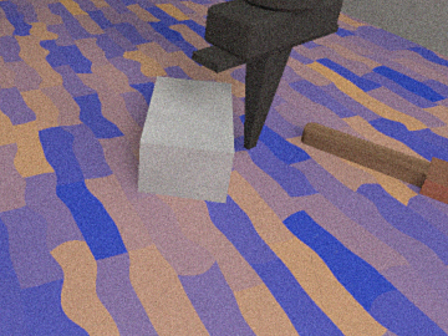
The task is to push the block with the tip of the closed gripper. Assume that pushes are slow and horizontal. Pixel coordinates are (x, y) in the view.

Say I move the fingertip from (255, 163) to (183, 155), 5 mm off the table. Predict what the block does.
It slides, and turns clockwise by about 20° (seen from above).
